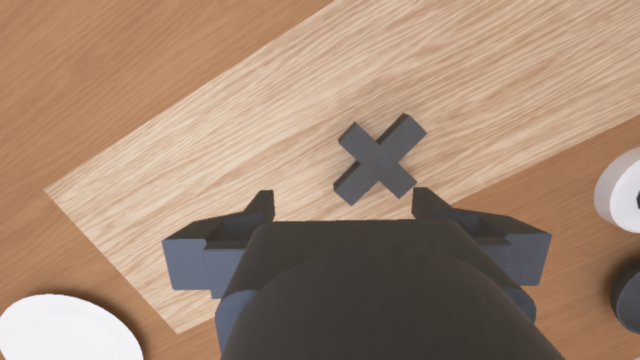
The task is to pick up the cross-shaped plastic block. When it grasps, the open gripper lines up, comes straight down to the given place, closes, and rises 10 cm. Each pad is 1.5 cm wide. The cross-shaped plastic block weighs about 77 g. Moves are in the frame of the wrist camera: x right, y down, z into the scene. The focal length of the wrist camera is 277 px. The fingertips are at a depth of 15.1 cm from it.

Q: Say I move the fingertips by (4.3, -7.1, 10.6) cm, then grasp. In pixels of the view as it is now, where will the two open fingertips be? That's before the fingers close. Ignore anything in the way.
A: (339, 116) and (420, 115)

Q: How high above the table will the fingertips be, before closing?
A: 1.2 cm

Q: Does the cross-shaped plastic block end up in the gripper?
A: No
